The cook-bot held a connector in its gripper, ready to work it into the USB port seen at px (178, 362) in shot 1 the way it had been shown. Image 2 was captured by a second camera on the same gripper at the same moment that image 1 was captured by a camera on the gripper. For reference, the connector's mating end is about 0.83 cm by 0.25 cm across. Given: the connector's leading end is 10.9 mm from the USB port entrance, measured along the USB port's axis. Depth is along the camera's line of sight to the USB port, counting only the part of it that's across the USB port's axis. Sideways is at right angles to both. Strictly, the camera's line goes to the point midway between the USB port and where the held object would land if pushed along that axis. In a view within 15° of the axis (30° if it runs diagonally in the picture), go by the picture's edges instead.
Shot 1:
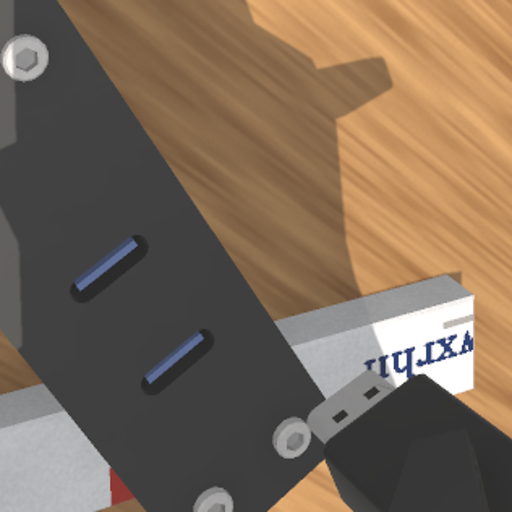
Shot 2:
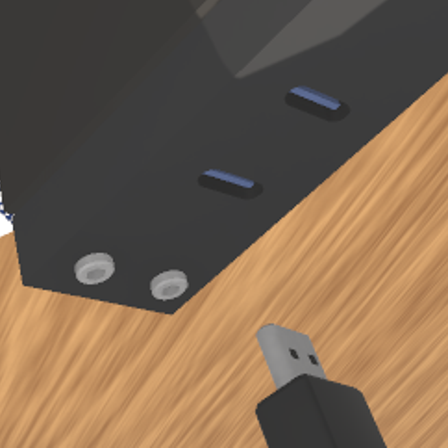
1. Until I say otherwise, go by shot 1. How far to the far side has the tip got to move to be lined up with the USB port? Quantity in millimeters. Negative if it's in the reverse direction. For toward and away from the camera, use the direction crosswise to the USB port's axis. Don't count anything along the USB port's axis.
-8.3

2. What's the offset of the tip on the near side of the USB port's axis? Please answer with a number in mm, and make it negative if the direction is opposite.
-8.3

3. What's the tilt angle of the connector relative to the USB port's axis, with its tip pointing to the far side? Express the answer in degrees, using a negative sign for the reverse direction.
1

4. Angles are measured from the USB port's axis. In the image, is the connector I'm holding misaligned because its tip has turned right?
No

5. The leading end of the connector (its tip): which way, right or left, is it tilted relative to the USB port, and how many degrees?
Left, 4°

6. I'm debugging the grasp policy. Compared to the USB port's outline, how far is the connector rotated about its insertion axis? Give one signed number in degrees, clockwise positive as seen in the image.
10°

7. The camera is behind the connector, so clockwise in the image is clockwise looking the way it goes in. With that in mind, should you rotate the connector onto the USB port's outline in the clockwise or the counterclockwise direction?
Rotate it in the counterclockwise direction.
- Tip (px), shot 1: (341, 399)
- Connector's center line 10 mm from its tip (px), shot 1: (400, 450)
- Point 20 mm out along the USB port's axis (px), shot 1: (262, 475)
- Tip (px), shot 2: (282, 334)
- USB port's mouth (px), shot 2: (231, 184)
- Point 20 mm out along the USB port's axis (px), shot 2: (294, 364)
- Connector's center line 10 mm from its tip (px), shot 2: (319, 426)
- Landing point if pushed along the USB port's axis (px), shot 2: (251, 246)
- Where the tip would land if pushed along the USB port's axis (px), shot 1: (292, 346)
